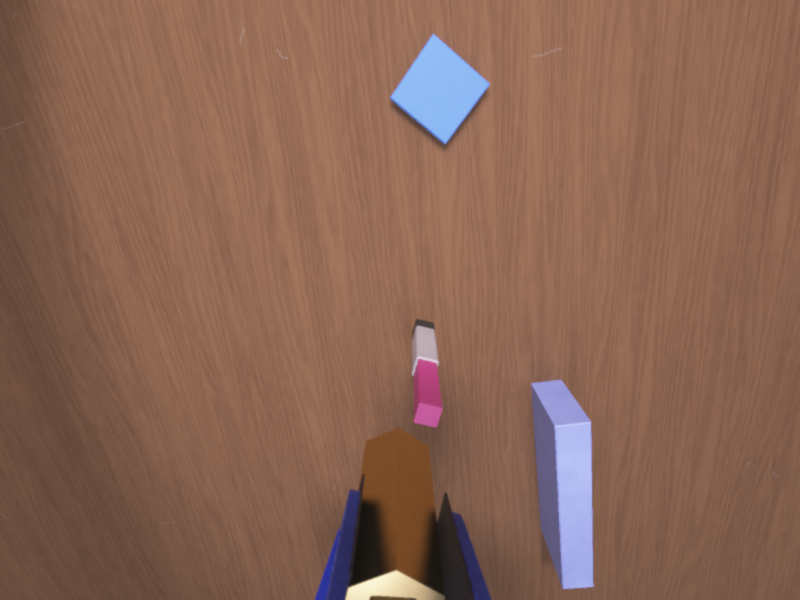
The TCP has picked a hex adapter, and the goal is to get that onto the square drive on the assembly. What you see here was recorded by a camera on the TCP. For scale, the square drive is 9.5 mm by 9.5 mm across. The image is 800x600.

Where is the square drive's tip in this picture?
(428, 415)
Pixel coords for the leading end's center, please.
(395, 458)
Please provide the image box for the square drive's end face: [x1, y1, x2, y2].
[413, 402, 442, 427]
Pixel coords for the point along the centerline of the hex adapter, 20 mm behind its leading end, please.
(394, 508)
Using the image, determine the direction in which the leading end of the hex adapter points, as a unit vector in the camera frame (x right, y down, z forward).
[0.01, -0.25, 0.97]
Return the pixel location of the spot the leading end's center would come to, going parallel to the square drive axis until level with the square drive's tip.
(398, 408)
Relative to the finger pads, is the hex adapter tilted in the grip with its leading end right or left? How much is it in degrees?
1.3° left
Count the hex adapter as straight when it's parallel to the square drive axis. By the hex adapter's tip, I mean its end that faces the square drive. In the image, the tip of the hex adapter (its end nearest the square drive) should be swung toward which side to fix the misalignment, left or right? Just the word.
right
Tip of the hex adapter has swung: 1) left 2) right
1
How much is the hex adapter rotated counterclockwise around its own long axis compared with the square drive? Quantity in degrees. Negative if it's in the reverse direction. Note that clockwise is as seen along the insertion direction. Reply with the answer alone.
9.1
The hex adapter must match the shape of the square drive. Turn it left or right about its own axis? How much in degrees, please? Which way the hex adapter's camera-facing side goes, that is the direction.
9.1° right
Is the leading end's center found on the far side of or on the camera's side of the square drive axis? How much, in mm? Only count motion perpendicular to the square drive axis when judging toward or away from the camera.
2.9 mm to the camera's side
